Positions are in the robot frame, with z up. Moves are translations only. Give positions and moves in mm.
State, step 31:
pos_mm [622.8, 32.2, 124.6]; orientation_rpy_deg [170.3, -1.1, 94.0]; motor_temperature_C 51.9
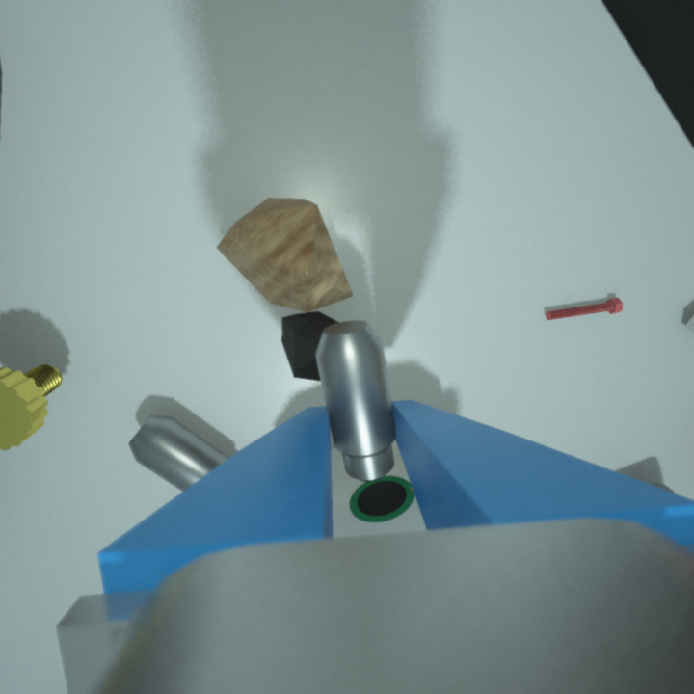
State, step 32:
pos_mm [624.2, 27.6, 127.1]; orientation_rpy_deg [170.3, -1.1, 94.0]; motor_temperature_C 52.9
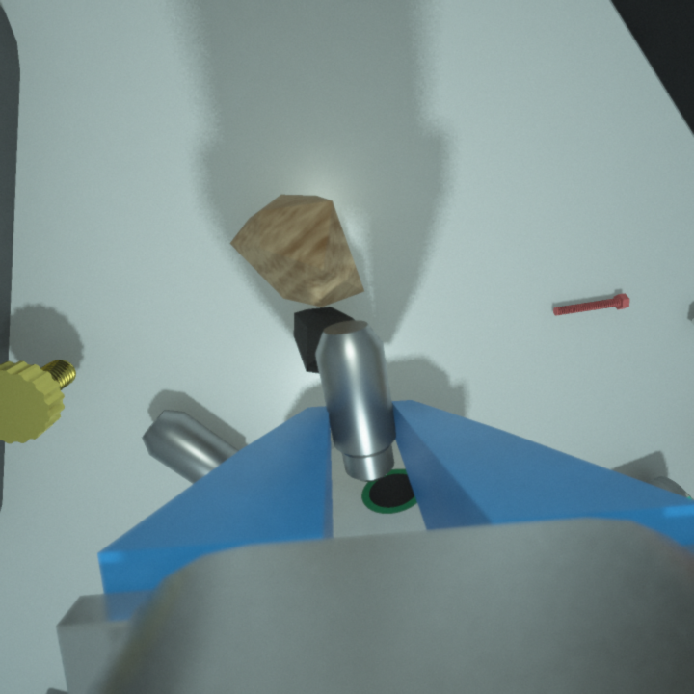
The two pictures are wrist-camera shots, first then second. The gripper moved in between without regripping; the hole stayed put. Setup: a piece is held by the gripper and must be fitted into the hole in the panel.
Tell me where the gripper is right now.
[624.2, 27.6, 127.1]
